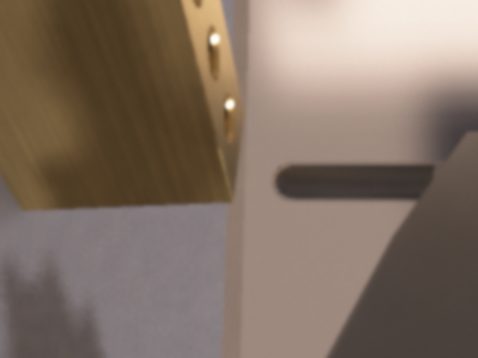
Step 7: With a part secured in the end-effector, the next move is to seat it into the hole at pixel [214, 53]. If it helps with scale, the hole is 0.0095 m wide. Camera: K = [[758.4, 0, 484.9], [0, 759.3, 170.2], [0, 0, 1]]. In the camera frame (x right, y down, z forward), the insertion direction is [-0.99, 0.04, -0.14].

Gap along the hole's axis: 10 mm
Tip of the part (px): (272, 182)
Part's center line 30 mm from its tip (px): (414, 182)
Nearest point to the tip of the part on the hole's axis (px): (265, 52)
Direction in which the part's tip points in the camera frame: [-1.00, 0.00, 0.00]
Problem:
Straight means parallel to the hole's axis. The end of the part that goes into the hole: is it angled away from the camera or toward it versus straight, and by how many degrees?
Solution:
Away from the camera, 8°
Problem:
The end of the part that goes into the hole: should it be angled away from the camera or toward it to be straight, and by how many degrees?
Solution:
Toward the camera, 8°
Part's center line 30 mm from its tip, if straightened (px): (415, 176)
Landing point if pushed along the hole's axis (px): (221, 183)
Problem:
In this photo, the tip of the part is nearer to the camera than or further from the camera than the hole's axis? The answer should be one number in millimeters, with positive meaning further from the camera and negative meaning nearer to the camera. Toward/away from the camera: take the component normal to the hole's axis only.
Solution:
1
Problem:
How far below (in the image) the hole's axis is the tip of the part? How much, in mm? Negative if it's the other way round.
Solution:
27
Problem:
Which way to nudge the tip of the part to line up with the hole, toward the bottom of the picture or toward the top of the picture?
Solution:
Up
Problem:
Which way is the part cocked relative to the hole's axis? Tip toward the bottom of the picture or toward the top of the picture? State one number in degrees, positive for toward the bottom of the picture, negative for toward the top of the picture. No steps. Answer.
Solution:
-1
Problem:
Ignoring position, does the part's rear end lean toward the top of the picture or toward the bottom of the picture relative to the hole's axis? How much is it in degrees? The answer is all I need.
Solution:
Down, 1°
